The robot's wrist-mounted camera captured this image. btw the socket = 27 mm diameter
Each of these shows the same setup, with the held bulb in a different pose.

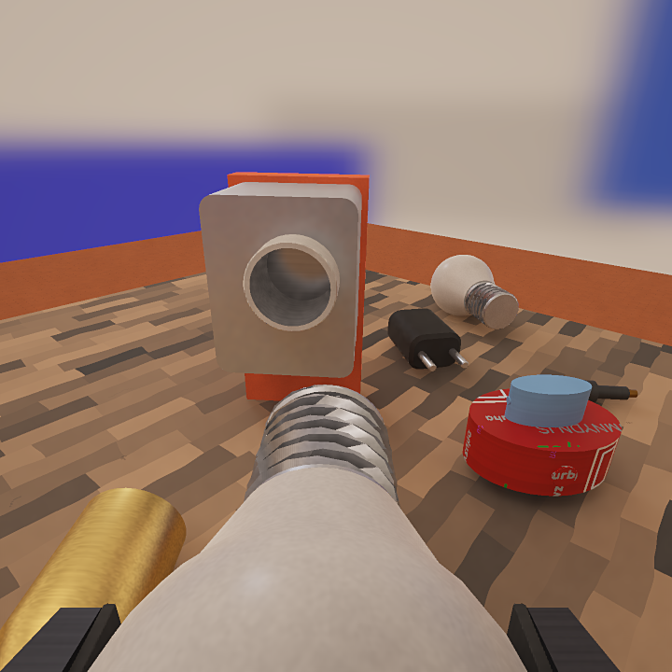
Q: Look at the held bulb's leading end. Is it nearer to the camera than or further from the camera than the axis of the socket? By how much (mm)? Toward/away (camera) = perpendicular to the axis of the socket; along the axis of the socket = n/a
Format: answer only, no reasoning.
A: 4 mm further

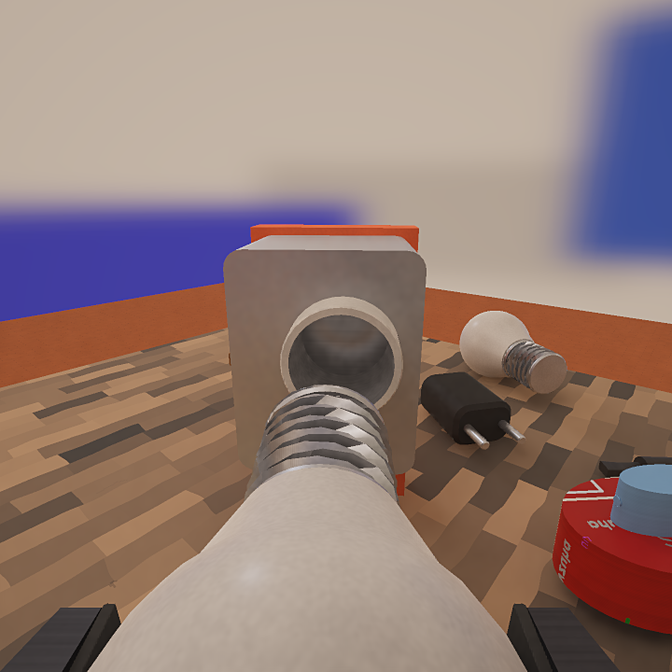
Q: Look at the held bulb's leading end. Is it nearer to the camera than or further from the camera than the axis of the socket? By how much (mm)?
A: 7 mm further

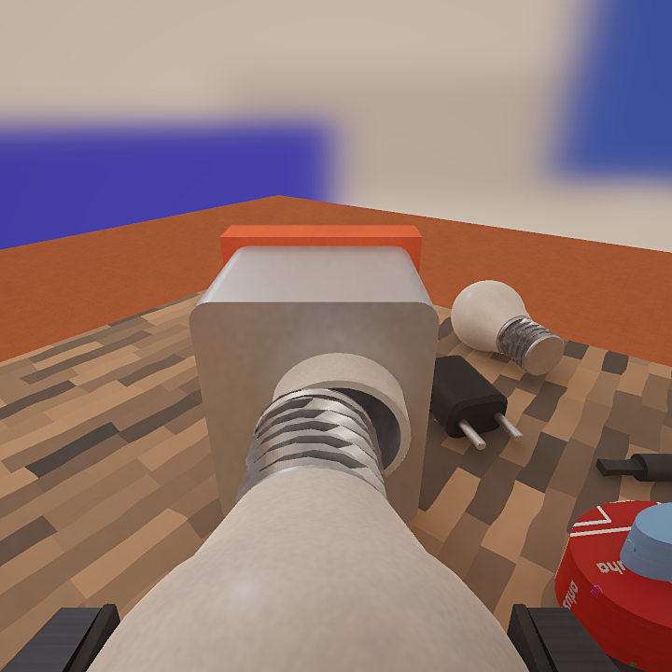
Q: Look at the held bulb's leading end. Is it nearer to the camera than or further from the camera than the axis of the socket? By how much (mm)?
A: 2 mm nearer
